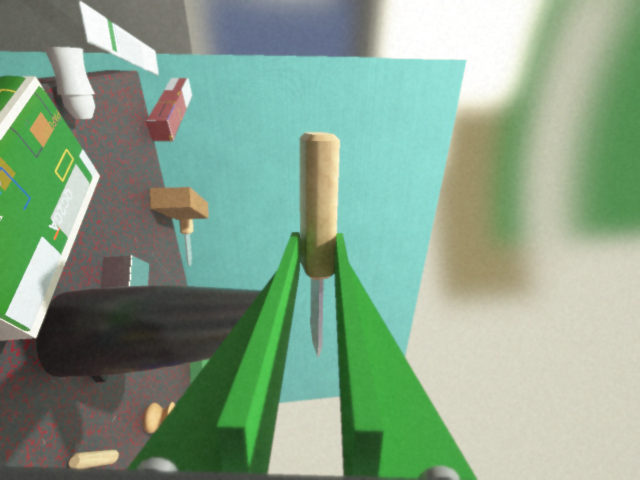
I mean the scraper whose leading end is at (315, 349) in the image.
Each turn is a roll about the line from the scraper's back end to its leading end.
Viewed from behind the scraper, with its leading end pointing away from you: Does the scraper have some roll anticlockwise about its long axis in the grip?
Yes
